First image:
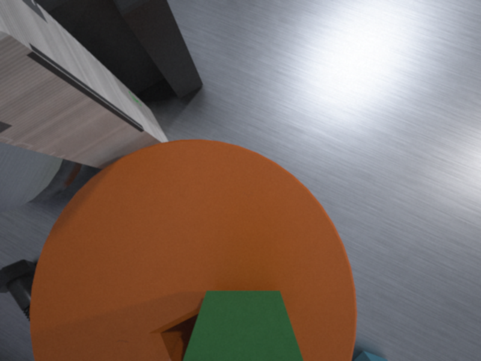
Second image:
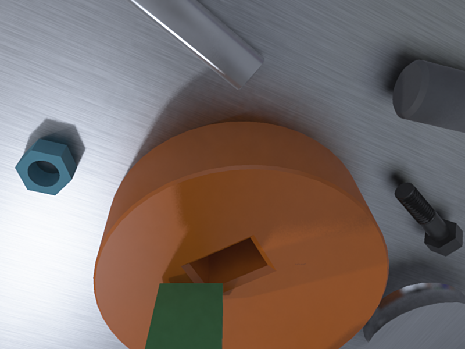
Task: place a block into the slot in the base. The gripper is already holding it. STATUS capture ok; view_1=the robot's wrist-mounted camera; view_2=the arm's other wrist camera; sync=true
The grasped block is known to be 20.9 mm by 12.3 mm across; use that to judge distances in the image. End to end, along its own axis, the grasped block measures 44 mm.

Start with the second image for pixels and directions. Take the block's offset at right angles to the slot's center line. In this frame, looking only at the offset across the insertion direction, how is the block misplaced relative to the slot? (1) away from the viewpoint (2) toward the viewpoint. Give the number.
1
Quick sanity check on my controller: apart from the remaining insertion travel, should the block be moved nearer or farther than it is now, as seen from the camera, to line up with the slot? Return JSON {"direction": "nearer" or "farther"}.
{"direction": "nearer"}
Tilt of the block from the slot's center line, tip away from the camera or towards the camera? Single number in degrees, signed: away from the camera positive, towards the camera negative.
7
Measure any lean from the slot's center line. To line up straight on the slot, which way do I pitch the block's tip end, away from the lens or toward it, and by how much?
Toward the lens, 7°
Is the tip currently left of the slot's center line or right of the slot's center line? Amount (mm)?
left, 12.8 mm
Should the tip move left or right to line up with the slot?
right
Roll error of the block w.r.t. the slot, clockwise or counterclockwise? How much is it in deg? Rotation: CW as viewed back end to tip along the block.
clockwise, 27 deg
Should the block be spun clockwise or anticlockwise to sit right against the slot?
anticlockwise
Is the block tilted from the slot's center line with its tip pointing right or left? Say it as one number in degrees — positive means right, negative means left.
4
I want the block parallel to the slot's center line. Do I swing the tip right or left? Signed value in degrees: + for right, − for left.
-4
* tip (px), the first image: (243, 311)
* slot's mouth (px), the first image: (200, 342)
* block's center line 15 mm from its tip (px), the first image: (243, 350)
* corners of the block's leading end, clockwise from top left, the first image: (206, 290), (279, 290), (279, 333), (206, 333)
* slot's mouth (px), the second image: (229, 268)
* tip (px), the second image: (191, 297)
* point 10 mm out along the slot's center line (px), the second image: (231, 290)
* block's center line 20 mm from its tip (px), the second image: (186, 341)
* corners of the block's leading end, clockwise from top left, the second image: (159, 282), (222, 282), (223, 311), (162, 311)
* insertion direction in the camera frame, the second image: [-0.06, -0.53, 0.85]
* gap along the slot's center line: 2.6 mm
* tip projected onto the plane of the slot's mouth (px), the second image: (192, 291)
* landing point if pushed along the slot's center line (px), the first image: (243, 307)
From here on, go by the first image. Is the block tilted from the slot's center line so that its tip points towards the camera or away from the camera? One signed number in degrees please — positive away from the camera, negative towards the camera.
-6
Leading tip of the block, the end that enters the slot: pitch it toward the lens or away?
Away
